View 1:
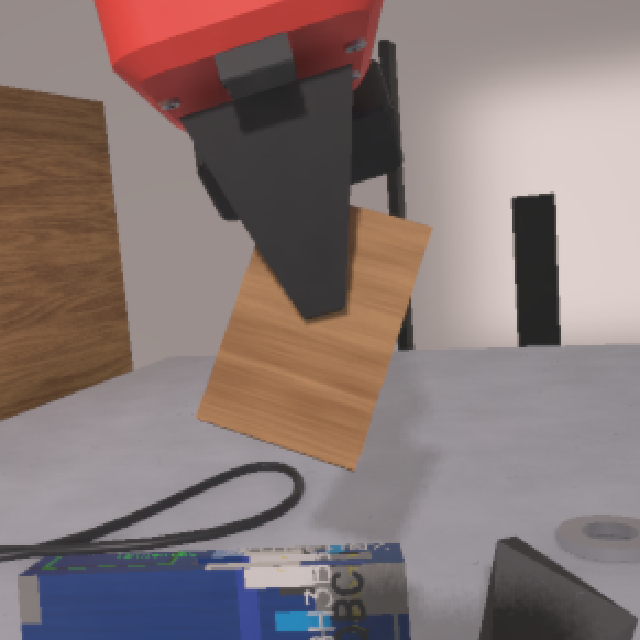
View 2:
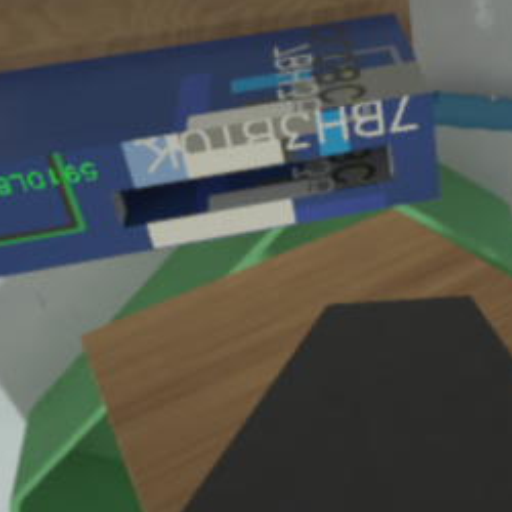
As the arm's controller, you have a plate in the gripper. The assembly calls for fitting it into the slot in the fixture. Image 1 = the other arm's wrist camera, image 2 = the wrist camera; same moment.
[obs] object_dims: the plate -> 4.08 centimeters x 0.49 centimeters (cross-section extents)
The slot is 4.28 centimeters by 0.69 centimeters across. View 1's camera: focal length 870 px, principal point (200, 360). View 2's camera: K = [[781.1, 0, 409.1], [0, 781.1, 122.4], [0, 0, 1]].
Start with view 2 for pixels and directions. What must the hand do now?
Tilt the plate's rear end 19 degrees left and 16 degrees to the far side, pivoting on its leading end. Move the plate 3.6 mm to the far side. Then guide it straight in.

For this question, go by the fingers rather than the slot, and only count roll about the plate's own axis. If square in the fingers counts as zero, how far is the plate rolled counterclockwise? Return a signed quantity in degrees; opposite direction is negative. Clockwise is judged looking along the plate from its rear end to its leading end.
-5
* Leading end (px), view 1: (274, 444)
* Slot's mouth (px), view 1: (281, 558)
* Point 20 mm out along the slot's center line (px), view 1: (275, 475)
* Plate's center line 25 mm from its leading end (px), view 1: (305, 349)
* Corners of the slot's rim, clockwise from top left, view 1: (196, 557), (370, 551), (371, 558), (192, 564)
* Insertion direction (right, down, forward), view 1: [0.08, 1.00, 0.01]
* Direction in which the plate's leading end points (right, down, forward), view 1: [-0.33, 0.94, -0.13]
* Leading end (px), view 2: (255, 282)
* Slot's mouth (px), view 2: (256, 186)
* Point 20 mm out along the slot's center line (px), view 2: (259, 268)
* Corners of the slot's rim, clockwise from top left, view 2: (109, 192), (390, 144), (394, 180), (121, 228)
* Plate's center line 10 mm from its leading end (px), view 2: (286, 315)
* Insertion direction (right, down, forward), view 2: [-0.19, -0.48, 0.86]
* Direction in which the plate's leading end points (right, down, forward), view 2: [-0.51, -0.20, 0.83]
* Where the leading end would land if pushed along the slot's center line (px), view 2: (252, 166)
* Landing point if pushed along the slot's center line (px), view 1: (282, 554)

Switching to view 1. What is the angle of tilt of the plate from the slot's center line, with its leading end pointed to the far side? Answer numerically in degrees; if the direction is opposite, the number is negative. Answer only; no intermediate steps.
-10

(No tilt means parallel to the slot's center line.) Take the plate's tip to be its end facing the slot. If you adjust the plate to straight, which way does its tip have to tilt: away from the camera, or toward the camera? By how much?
Away from the camera, 10 degrees
